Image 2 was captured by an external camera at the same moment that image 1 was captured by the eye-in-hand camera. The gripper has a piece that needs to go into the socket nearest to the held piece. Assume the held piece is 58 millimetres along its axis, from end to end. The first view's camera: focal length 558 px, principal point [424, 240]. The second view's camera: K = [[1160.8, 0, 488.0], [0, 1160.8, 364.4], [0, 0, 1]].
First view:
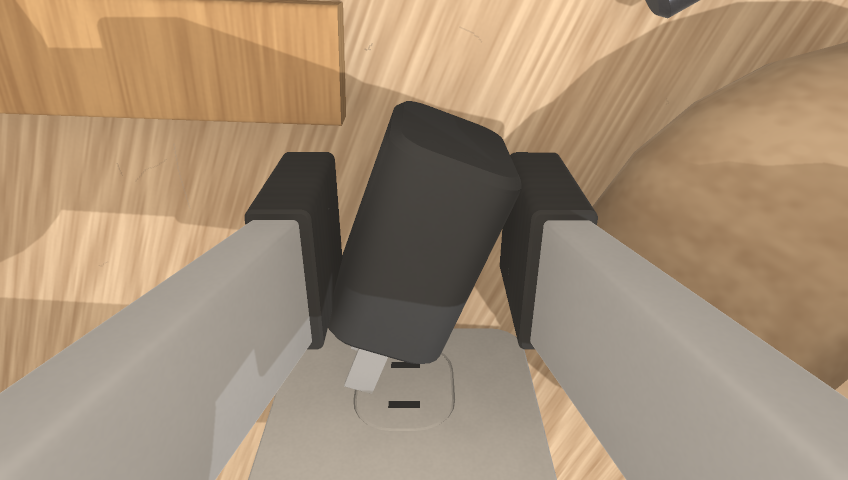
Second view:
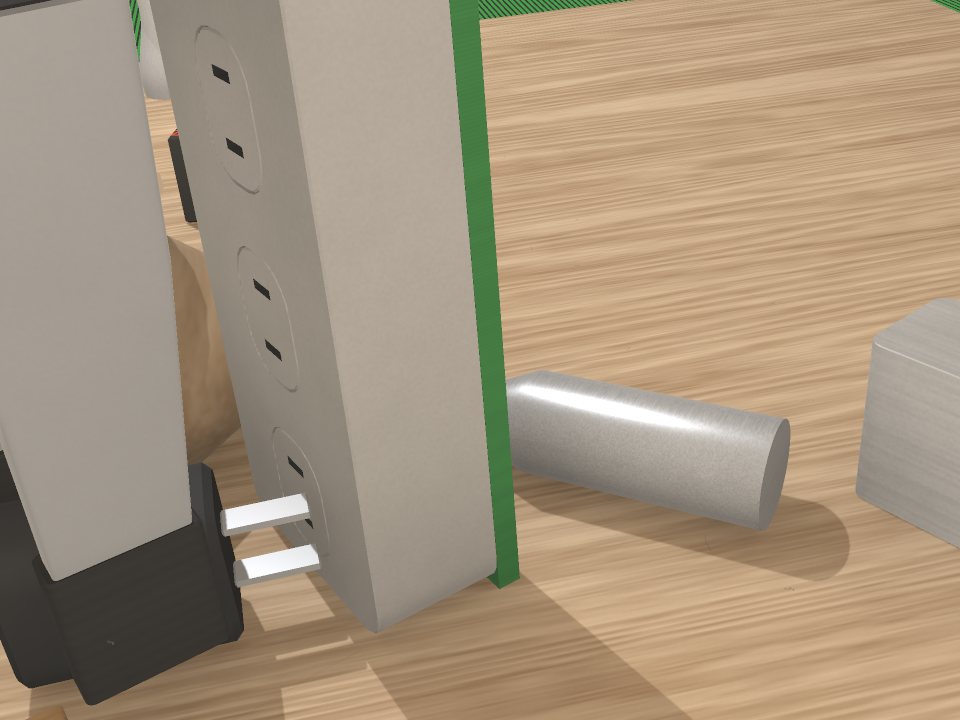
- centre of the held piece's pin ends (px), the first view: [360, 369]
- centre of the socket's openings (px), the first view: [404, 383]
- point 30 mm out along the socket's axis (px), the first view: [403, 269]
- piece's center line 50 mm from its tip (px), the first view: [441, 175]
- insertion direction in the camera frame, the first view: [0.00, 0.88, 0.47]
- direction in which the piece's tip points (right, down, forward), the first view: [-0.35, 0.83, 0.43]
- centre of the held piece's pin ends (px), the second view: [314, 530]
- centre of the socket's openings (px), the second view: [300, 492]
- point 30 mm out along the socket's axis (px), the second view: [158, 554]
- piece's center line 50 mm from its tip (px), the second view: [50, 588]
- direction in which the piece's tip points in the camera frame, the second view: [0.97, -0.19, 0.17]
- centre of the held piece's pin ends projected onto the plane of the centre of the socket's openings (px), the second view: [325, 525]
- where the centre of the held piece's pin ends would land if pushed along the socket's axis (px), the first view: [361, 377]

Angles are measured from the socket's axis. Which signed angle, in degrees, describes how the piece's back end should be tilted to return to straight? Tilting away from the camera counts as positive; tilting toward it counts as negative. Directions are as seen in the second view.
-17°

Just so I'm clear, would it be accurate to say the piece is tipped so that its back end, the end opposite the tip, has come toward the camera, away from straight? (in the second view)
No

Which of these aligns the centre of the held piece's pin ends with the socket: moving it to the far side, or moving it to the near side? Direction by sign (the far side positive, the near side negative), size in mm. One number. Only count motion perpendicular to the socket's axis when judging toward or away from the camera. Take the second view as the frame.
6.5

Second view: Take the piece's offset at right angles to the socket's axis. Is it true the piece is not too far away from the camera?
Yes

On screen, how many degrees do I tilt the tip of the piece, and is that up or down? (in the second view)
12°, up

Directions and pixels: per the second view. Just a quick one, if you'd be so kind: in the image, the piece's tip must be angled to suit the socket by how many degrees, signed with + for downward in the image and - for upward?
-12°

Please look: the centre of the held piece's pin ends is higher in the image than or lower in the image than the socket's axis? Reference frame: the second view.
lower

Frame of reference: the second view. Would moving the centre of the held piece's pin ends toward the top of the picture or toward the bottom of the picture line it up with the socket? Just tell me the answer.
up
